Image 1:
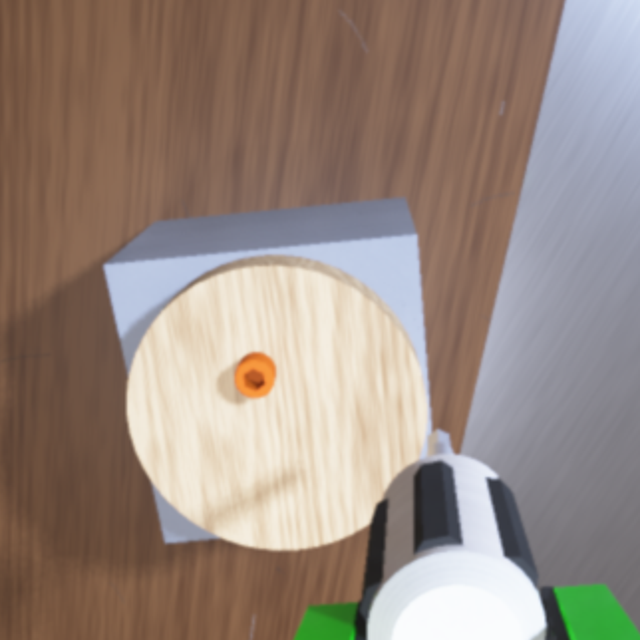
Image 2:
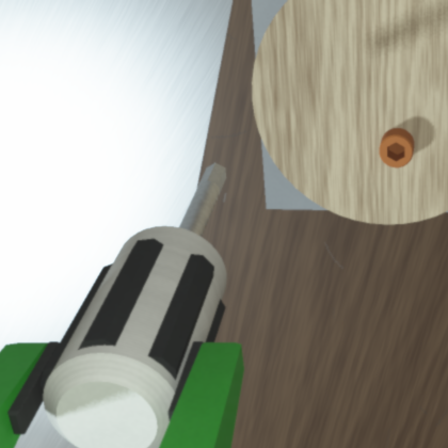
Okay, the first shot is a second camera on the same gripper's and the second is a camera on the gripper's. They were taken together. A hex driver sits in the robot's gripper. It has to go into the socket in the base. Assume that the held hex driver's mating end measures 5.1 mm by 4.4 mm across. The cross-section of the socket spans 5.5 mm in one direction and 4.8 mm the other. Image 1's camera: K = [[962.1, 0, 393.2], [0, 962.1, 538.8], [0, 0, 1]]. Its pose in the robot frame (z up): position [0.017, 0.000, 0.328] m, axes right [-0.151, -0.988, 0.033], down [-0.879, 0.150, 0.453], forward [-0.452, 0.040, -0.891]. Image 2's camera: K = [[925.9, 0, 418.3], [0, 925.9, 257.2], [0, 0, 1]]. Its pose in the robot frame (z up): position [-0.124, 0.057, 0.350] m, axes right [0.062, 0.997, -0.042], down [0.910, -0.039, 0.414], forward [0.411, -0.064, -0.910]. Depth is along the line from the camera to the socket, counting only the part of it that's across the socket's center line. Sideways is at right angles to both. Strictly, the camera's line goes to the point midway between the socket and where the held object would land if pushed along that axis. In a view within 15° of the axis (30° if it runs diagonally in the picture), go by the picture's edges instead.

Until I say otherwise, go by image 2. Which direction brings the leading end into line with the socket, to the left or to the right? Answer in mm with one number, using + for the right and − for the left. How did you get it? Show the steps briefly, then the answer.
Leading end at (216, 172), socket at (396, 151)
Gap along the axis ≈ 35.1 mm
Pushed straight in, it lands at (247, 129)
Its miss has a component of 144.1 px to the left
Scale that way ≈ 3.71 px/mm
Offset = 144.1 / 3.71 = 38.8 mm
Answer: 38.8
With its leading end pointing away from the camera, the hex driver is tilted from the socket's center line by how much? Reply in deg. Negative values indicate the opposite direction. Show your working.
If it were straight, the hex driver would be seen about 24° from end-on
It's seen about 28° from end-on
Its rear end leans 28 - 24 = 4° further from the camera, so its leading end points nearer to the camera
Answer: -4
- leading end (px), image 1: (438, 440)
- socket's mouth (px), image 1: (254, 379)
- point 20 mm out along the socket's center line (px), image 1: (245, 408)
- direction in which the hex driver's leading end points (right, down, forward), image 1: [0.02, -0.36, 0.93]
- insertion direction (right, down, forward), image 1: [-0.03, -0.45, 0.89]
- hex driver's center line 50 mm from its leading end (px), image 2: (167, 283)
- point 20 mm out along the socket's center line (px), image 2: (390, 176)
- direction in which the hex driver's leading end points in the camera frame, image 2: [0.00, -0.51, 0.86]
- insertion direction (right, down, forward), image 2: [0.04, -0.41, 0.91]
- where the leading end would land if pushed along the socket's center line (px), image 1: (427, 387)
